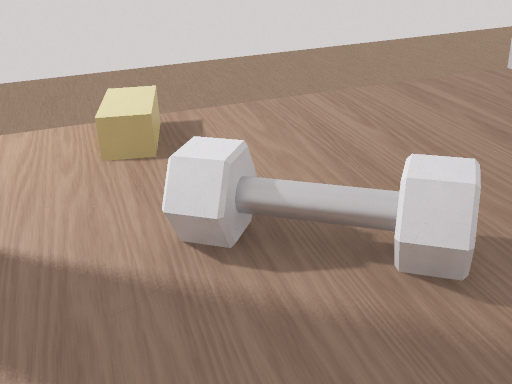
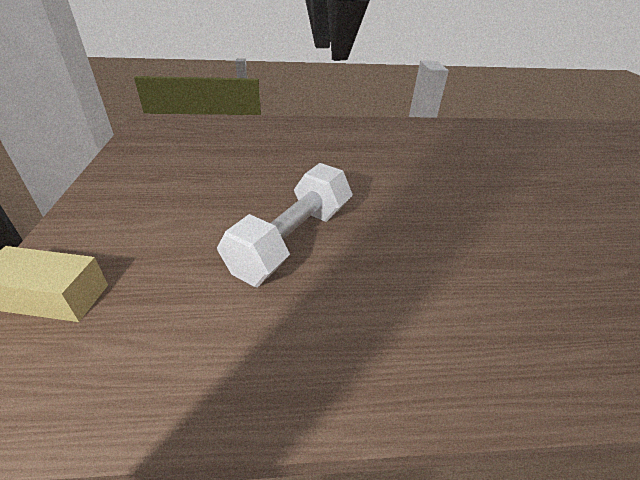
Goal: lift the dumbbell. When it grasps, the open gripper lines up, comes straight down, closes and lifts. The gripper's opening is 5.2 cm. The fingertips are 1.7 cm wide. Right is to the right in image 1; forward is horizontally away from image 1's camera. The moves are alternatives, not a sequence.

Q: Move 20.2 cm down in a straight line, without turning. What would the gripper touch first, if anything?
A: The dumbbell

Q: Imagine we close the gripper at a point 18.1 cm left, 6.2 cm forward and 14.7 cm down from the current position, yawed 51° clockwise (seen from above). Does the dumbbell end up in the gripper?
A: No.
